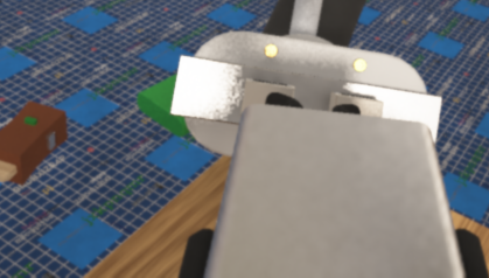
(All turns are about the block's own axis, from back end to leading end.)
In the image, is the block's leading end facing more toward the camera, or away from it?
Away

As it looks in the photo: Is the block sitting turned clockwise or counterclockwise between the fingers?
Clockwise
